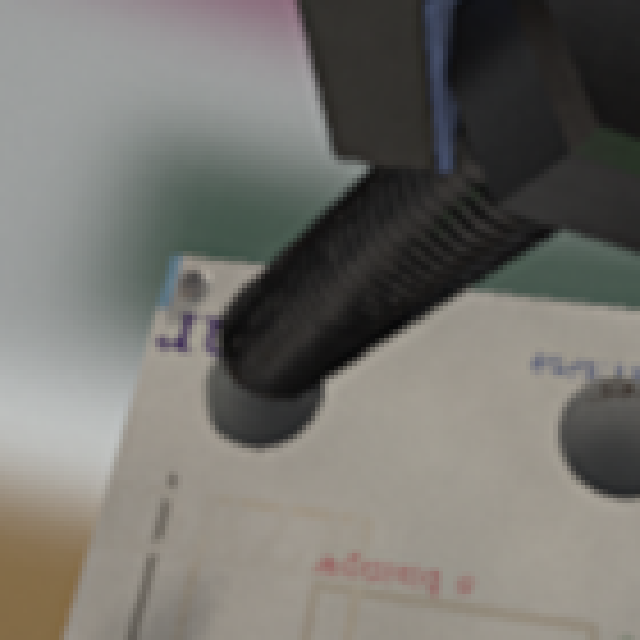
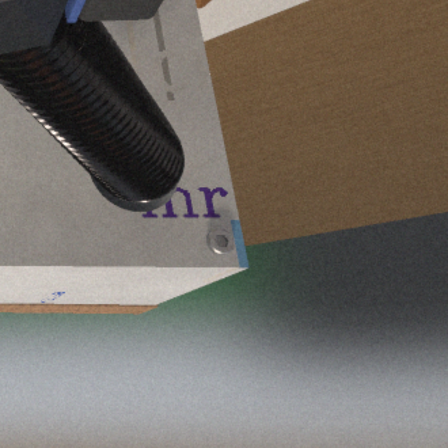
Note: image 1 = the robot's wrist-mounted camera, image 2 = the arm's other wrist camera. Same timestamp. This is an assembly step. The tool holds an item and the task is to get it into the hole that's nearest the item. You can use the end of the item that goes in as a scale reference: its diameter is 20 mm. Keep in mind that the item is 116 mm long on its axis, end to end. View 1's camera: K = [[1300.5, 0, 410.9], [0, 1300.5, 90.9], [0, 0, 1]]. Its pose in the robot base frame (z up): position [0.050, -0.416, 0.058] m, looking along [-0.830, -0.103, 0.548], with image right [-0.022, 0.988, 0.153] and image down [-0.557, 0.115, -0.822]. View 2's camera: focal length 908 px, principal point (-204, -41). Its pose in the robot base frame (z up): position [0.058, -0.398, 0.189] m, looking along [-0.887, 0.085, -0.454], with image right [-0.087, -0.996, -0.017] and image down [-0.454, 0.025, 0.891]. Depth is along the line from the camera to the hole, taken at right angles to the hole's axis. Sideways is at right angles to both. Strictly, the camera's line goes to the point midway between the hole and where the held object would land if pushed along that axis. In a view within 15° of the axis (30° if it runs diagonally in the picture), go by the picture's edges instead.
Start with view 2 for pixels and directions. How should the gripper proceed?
Tilt the item's tail end 27.3° right and 3.6° toward the bottom of the picture, pivoting on its tip. Shift the item 3.3 mm right and 2.3 mm toward the top of the picture. Then slide it straight in.
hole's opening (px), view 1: (263, 388)
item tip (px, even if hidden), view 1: (272, 342)
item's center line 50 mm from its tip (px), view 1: (394, 247)
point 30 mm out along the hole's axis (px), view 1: (235, 315)
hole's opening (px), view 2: (133, 167)
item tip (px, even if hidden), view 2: (138, 160)
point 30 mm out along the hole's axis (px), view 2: (172, 130)
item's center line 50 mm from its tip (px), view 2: (74, 81)
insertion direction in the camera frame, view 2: [0.06, 0.45, 0.89]
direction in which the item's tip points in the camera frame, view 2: [0.51, 0.45, 0.73]
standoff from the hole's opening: 15.4 mm
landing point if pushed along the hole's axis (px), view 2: (120, 176)
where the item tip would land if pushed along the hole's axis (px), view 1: (285, 378)

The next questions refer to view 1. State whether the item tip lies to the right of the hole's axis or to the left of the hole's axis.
right

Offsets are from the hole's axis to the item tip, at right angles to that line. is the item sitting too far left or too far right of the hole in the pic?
too far right
